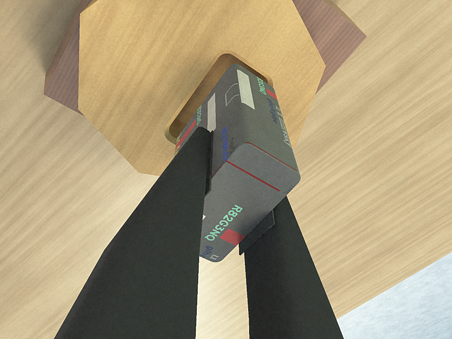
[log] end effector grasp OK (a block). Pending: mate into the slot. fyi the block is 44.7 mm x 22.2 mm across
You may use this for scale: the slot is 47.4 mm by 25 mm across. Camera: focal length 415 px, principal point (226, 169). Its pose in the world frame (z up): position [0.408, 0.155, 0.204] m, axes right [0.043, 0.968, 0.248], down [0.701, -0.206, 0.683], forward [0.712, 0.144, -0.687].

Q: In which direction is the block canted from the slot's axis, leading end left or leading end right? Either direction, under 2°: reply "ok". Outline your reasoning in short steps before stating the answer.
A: Leading end at (223, 117)
50 mm back along its center line: (228, 190)
If it were straight, that would be at (227, 190)
The difference has a component of 0.6 px right
At about 3.08 px/mm, that's 0.6 / 3.08 = 0.2 mm
Its back end leans asin(0.2 / 50) = 0° that way
=> ok
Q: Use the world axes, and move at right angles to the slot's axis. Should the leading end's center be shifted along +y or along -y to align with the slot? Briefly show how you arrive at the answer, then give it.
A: Move right ≈ -2.9 mm, along [0.02, 0.98, 0.22]
Move to the far side ≈ 1.2 mm, along [0.99, -0.06, 0.16]
y: -2.9 × 0.98 + 1.2 × -0.06 = -2.9 mm
=> -y
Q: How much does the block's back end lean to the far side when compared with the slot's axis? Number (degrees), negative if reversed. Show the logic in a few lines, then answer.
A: If it were straight, the block would be seen about 28° from end-on
It's seen about 28° from end-on
Its back end leans 28 - 28 = 0°
=> 0
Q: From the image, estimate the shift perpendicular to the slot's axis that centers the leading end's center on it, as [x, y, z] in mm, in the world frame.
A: [1.1, -2.9, -0.4]
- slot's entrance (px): (216, 110)
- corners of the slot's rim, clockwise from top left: (224, 50), (272, 83), (210, 160), (164, 134)
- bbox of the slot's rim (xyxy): [164, 50, 272, 160]
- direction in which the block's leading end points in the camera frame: [-0.03, -0.58, 0.82]
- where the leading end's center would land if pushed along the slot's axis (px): (223, 107)
